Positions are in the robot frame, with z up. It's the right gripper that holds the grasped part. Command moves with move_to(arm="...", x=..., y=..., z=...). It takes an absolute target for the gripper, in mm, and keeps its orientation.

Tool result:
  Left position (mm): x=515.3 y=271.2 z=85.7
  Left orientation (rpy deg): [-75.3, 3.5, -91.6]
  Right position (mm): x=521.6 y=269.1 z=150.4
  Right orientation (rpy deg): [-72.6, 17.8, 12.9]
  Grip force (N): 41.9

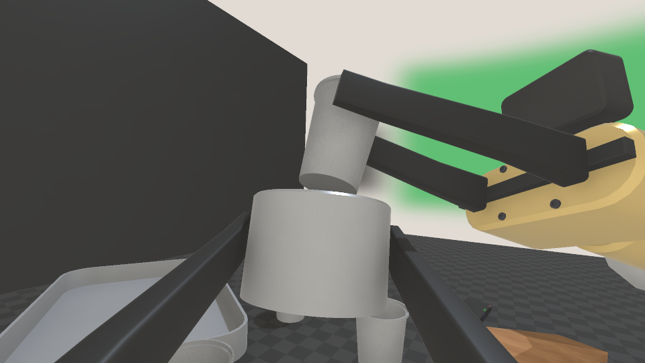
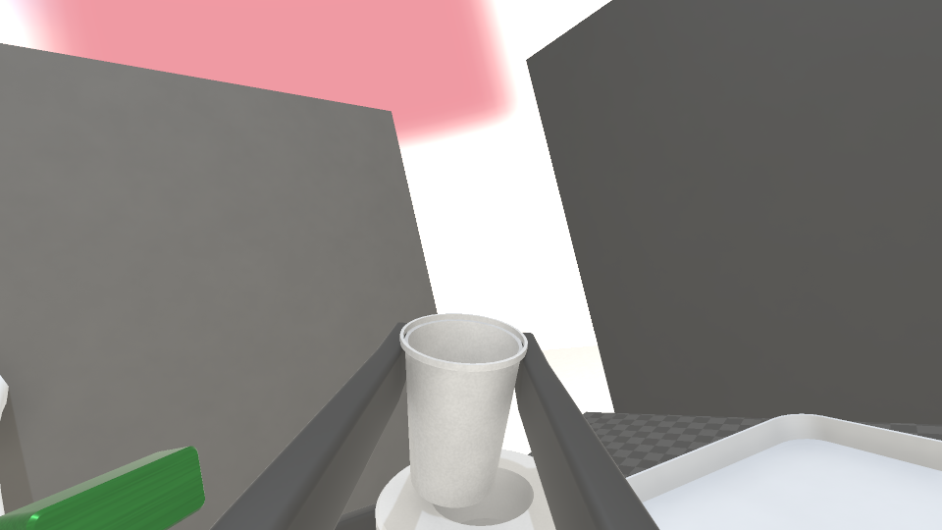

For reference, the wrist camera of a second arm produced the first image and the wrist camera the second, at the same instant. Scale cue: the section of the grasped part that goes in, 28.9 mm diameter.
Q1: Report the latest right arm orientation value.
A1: [-72.6, 17.8, 12.9]

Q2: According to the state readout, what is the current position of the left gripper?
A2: x=515.3 y=271.2 z=85.7
